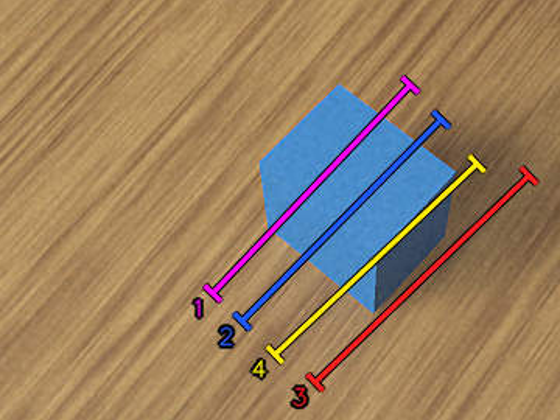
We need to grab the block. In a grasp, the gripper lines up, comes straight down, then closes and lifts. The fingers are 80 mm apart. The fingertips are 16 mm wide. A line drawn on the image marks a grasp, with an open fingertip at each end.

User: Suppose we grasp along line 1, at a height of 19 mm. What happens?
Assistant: It's held firmly, and lifts cleanly.
